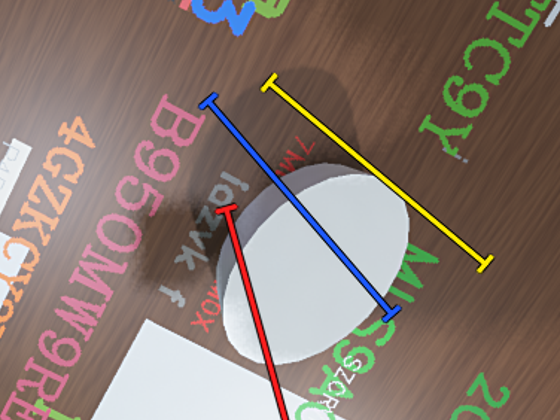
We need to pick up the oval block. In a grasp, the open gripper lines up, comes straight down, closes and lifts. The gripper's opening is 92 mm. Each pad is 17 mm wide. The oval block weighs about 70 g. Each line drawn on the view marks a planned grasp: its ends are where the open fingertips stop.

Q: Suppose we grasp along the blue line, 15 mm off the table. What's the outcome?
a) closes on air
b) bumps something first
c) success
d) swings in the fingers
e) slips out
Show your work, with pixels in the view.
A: Open fingertips: (208, 101) and (391, 313)
Way in: clear.
The fingers overlap it by 21 mm from their tips.
Width at the pads: 42 mm
Once gripped, the pads press on it head-on.
Weight: about 70 g
Center of mass: (302, 257), 10 mm horizontally from the middle of where it's gripped
The pads can hold that.
Answer: c
